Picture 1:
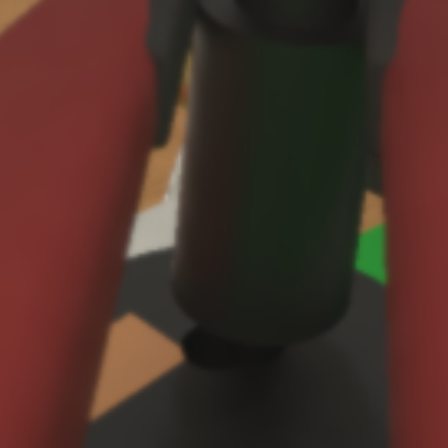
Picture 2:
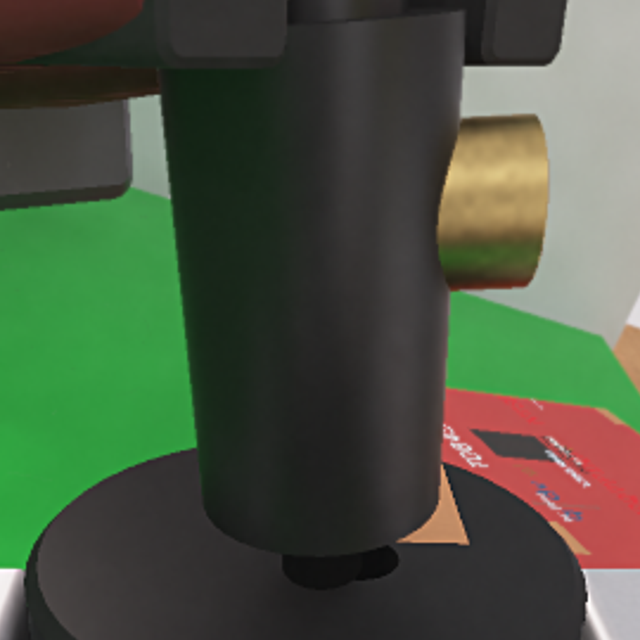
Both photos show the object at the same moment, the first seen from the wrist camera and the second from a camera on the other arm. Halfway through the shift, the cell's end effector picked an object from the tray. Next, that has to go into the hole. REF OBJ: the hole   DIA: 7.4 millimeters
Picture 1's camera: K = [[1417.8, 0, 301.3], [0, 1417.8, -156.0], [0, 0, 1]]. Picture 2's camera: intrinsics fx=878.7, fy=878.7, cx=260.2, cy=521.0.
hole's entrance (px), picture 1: [216, 345]
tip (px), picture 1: [254, 343]
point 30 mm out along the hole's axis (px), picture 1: [218, 86]
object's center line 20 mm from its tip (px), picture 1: [274, 175]
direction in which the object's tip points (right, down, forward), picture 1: [-0.11, 0.94, 0.34]
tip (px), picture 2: [321, 567]
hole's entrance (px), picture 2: [354, 557]
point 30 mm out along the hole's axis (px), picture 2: [379, 179]
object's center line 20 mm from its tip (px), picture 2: [315, 332]
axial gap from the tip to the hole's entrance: 0.4 mm
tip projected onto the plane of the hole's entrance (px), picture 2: [321, 572]
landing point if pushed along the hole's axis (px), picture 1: [254, 346]
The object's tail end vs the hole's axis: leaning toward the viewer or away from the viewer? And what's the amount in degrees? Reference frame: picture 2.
4° toward
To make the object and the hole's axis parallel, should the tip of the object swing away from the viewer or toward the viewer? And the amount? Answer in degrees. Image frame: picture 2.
4° toward
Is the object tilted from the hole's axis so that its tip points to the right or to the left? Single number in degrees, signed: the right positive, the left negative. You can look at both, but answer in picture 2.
3
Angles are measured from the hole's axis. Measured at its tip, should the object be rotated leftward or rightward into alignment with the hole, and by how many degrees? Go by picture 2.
Leftward, 3°
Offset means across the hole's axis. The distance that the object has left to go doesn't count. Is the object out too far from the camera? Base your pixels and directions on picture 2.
No
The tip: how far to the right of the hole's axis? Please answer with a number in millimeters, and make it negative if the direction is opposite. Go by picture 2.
-2.7
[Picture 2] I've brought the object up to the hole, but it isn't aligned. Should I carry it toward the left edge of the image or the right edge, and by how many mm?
The right edge, 2.7 mm
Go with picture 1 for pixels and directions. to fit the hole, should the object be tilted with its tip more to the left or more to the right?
right
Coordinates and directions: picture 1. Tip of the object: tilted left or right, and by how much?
Left by 5°
